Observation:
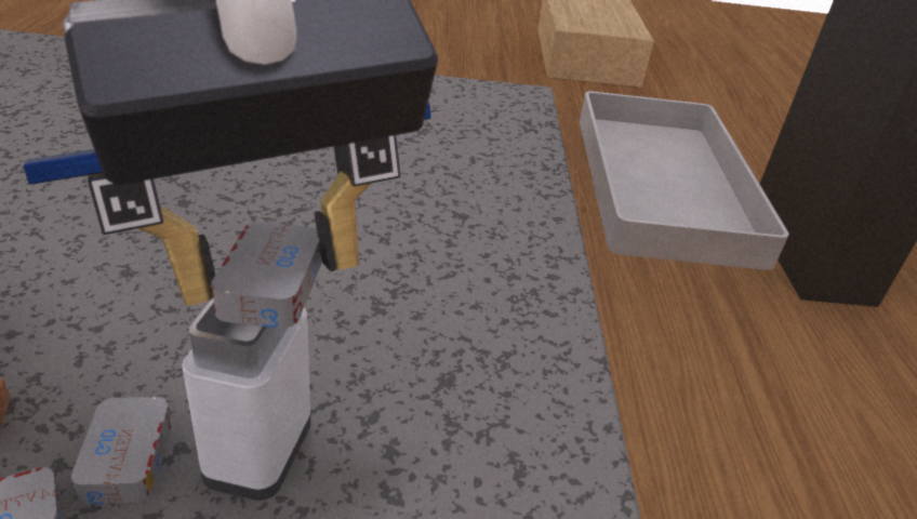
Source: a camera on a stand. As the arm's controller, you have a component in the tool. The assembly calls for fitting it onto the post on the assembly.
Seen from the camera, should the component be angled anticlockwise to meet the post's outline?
No

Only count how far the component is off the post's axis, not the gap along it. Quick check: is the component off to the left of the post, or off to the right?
It's off to the right.

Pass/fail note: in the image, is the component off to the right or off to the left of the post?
Off to the right

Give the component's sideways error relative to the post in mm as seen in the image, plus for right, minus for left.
+9.4 mm

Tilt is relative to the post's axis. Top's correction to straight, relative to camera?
2° toward the camera.

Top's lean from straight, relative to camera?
2° away from the camera.

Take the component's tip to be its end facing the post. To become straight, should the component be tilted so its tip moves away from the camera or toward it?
It should be tilted so its tip moves away from the camera.

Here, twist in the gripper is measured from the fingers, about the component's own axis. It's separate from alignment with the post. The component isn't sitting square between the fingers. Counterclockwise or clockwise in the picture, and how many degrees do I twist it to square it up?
Counterclockwise, 29°

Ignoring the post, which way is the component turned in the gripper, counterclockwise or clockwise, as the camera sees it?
It's turned clockwise in the gripper.
